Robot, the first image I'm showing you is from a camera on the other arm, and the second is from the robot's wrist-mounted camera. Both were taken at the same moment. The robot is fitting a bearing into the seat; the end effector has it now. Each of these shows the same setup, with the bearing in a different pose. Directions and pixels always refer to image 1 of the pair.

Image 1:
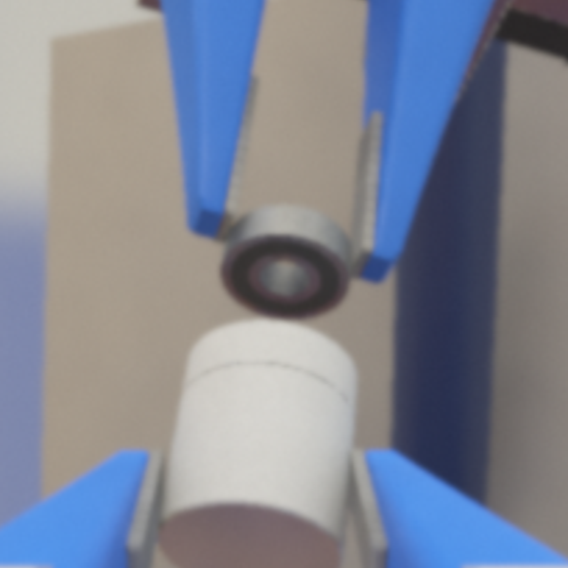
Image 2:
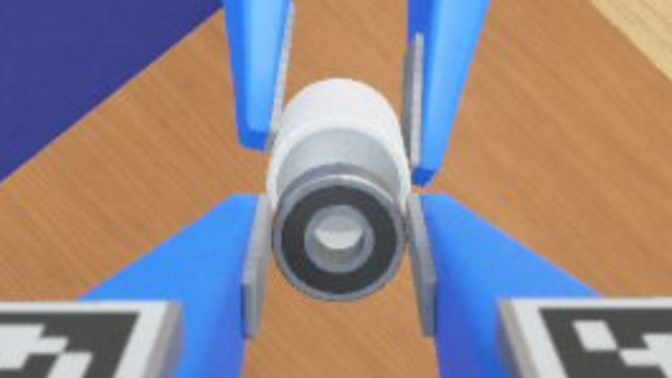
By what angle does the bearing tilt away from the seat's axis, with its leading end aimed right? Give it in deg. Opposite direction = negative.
0.0

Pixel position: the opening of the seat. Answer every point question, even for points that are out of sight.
(272, 372)

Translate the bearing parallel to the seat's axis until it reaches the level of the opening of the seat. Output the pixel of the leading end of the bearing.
(272, 372)

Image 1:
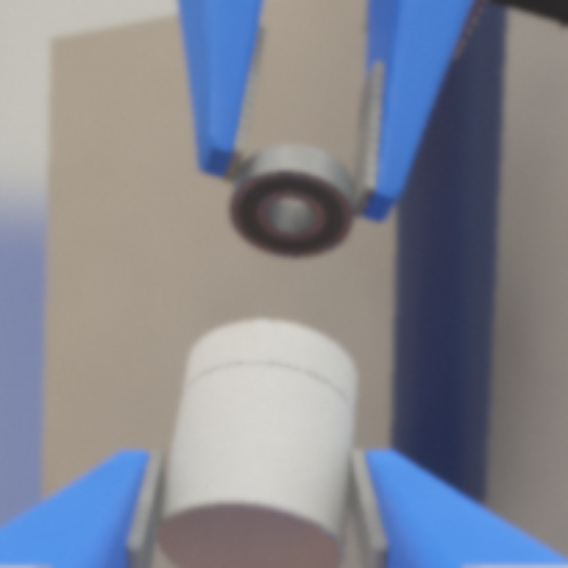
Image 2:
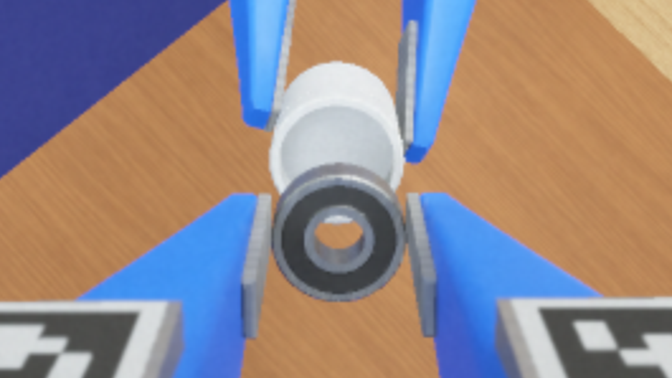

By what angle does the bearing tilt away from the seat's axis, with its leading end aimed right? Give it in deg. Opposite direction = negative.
0.0

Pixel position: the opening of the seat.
(272, 372)

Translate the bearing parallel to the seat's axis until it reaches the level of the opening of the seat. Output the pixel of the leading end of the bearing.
(270, 373)

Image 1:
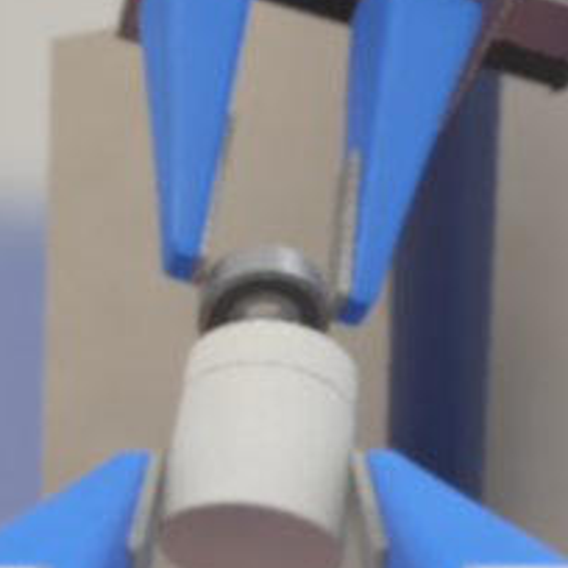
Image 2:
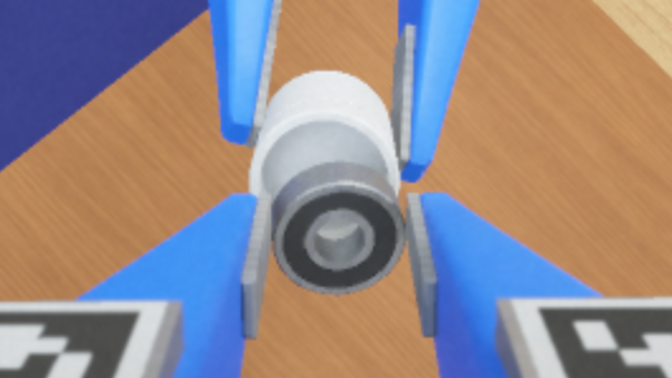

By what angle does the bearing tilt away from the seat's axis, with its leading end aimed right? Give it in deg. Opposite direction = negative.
8.2

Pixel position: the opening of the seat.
(272, 372)

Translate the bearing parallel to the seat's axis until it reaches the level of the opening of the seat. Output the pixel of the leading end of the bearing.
(256, 377)
